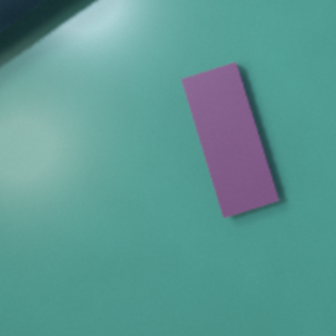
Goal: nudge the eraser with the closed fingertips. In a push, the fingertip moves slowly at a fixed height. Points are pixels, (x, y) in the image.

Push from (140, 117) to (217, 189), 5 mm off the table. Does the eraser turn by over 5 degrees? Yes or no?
Yes
